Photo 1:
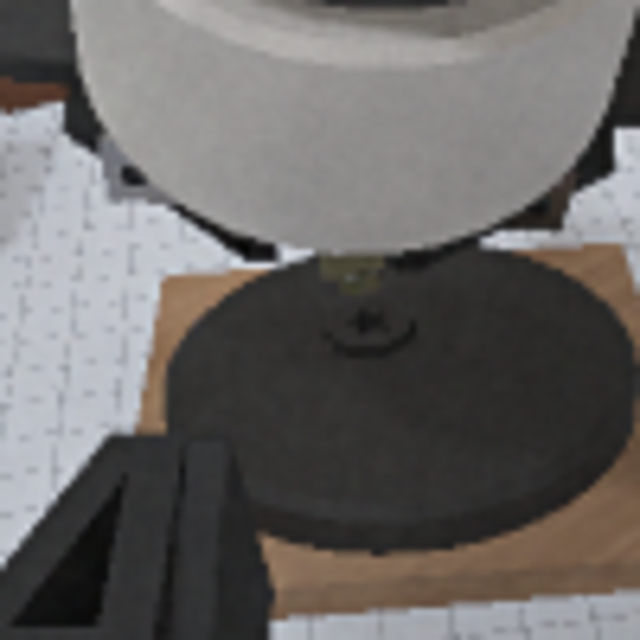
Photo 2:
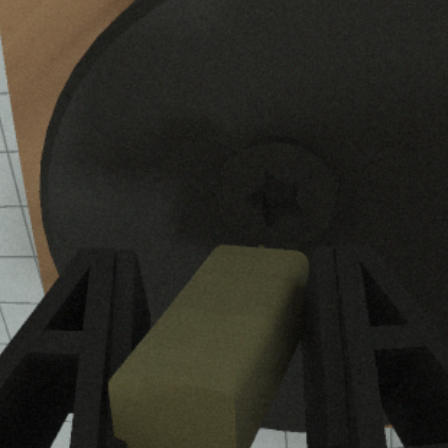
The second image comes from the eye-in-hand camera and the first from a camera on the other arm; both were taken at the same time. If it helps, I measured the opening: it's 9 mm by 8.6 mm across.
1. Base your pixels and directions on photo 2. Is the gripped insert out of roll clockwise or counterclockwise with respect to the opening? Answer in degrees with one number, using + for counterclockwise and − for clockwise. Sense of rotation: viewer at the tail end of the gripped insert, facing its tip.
+2

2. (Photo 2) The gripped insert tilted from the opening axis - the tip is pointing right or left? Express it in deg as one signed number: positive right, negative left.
+11

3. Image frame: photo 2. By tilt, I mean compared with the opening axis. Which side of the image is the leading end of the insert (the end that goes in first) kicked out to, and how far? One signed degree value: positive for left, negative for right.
-11°

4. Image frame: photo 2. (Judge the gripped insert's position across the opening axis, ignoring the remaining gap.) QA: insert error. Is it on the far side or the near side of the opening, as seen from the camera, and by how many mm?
Far side, 4.7 mm

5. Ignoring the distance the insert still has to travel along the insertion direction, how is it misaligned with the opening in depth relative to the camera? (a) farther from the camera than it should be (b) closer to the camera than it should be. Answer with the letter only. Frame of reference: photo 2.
a

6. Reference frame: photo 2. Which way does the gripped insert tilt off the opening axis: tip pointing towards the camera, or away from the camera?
away
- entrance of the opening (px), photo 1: (368, 320)
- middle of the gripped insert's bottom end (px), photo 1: (363, 288)
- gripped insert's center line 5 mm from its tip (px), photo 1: (356, 261)
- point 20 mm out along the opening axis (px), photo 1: (359, 220)
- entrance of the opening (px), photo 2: (277, 199)
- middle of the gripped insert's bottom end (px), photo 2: (270, 270)
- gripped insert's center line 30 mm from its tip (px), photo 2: (187, 407)
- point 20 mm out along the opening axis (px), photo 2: (264, 288)
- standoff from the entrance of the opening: 9.6 mm
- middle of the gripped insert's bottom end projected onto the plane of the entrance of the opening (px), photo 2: (276, 230)
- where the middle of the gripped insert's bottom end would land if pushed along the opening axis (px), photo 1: (367, 336)
